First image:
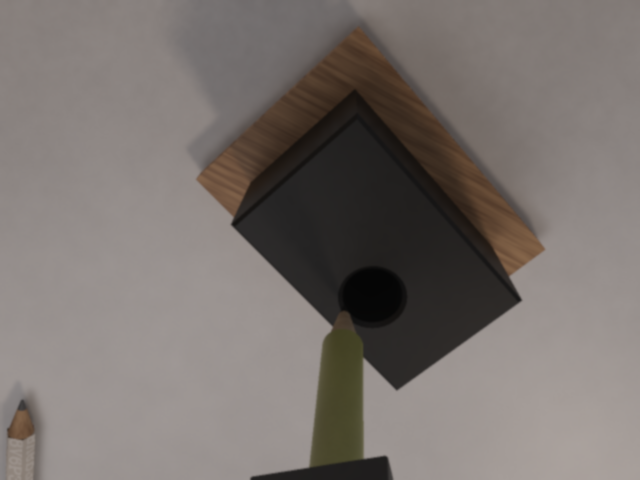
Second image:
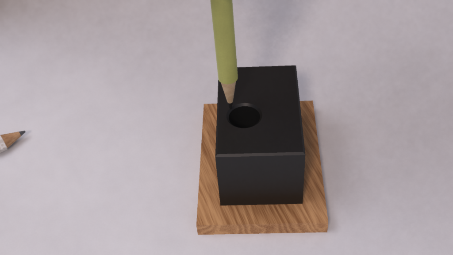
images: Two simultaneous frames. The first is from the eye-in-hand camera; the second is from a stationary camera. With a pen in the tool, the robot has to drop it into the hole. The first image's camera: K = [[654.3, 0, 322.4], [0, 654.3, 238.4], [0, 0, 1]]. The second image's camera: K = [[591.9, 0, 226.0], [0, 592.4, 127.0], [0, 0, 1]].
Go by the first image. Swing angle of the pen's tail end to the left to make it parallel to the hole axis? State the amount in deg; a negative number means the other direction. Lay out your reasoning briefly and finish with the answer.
Leading end at (344, 307)
50 mm back along its center line: (338, 420)
If it were straight, that would be at (344, 421)
The difference has a component of 5.6 px to the left
At about 4.98 px/mm, that's 5.6 / 4.98 = 1.1 mm
Its tail end leans asin(1.1 / 50) = 1° that way, so its leading end points to the right
So: -1
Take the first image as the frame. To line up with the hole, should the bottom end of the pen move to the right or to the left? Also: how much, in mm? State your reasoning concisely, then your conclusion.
Leading end at (344, 307), hole at (372, 297)
Gap along the axis ≈ 1.6 mm
Pushed straight in, it lands at (344, 304)
Its miss has a component of 28.3 px to the left
Scale that way ≈ 3.66 px/mm
Offset = 28.3 / 3.66 = 7.7 mm
So: right, 7.7 mm
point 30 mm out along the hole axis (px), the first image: (377, 356)
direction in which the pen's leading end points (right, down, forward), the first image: [0.05, -0.36, 0.93]
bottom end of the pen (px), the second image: (230, 108)
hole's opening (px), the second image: (244, 115)
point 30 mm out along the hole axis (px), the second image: (242, 71)
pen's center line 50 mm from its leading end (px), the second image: (223, 30)
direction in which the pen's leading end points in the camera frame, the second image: [0.07, 0.71, 0.70]
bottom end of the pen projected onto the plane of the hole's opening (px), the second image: (230, 111)
